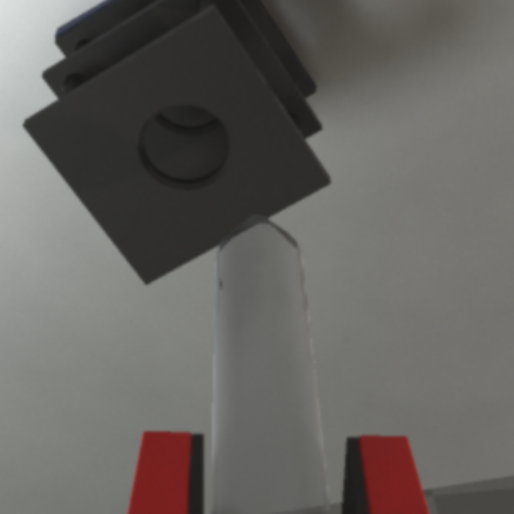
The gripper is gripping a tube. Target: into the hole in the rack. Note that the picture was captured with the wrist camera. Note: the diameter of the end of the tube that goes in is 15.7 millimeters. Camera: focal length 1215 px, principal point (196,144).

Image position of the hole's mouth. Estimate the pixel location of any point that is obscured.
(185,147)

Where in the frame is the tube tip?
(257,223)

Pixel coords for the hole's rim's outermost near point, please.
(186,107)

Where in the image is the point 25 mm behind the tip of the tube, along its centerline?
(260,294)

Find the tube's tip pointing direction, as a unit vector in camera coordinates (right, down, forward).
[0.02, -0.43, 0.90]

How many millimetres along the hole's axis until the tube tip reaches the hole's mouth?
22.2 mm

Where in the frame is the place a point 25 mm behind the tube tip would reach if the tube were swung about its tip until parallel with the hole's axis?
(259,294)

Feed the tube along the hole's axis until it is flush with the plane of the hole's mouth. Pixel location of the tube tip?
(255,171)

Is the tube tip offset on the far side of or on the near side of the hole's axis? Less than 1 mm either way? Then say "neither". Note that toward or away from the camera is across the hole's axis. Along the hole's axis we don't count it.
Far side

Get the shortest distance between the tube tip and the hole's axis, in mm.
15.2
